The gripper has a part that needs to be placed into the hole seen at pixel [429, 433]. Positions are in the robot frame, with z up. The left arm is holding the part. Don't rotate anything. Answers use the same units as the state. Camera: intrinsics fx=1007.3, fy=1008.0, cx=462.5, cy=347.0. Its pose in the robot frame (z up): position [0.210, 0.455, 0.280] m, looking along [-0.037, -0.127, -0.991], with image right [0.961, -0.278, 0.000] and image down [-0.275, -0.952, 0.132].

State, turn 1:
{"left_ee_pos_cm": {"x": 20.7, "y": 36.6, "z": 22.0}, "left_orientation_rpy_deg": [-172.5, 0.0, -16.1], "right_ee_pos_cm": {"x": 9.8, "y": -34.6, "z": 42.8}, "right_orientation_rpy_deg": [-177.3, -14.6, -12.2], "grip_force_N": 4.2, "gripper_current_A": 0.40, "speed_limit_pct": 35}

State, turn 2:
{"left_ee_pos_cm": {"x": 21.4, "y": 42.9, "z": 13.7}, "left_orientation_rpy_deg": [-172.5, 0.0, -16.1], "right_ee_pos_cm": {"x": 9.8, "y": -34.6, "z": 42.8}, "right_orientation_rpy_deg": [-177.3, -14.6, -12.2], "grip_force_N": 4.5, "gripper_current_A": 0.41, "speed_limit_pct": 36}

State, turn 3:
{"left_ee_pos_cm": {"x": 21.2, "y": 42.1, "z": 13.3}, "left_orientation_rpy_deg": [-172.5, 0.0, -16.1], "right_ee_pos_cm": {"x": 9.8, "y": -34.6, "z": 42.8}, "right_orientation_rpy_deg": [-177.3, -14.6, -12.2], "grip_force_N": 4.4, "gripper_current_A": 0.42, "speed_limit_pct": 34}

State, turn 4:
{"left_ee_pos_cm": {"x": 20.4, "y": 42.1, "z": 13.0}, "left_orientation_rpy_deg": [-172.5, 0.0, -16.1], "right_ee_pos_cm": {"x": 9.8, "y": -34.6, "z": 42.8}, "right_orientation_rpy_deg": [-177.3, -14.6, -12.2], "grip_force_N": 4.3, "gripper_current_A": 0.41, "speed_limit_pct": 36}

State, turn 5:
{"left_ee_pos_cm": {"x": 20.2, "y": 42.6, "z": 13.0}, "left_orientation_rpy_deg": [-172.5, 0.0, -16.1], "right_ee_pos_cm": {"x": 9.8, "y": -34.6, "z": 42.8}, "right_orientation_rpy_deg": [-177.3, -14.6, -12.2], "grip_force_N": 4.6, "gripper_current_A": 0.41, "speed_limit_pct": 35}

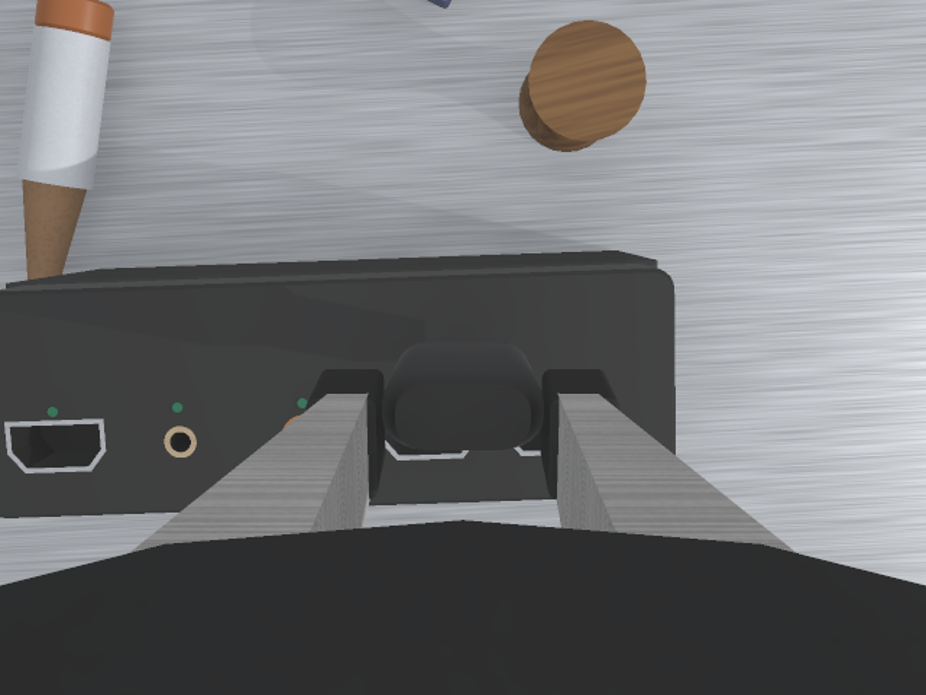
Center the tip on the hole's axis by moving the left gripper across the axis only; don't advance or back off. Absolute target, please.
{"x": 19.1, "y": 41.3, "z": 13.0}
